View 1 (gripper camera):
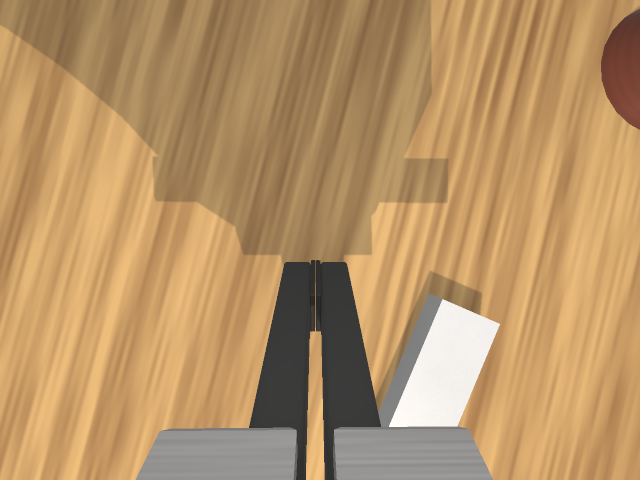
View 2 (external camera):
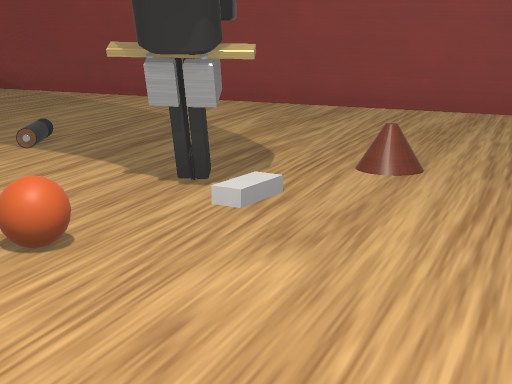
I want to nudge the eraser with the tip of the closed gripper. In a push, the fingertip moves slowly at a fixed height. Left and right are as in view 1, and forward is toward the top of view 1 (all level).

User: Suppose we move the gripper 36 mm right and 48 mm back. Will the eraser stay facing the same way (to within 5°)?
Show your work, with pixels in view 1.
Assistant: The push goes from (315, 276) to (415, 410).
In view 1, it goes mostly down.
The center of mass is at (433, 376).
The push's line passes left of the center of mass.
Pushing down, left of the center of mass, turns it counterclockwise.
Answer: No

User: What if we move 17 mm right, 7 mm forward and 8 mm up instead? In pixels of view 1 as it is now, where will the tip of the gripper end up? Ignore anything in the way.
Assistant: (365, 257)

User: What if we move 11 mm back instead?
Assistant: (315, 306)
